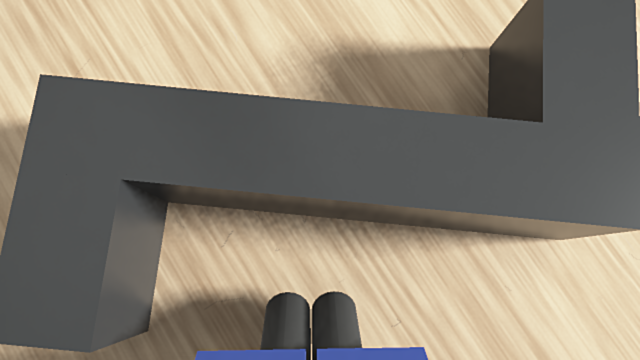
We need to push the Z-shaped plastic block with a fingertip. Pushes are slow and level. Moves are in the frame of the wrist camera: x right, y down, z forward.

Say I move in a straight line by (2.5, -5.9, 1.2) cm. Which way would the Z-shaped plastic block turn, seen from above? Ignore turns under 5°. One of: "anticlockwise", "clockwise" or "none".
anticlockwise

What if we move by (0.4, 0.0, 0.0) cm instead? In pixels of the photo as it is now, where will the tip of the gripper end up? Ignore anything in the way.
(326, 320)

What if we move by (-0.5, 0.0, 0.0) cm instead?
(292, 318)
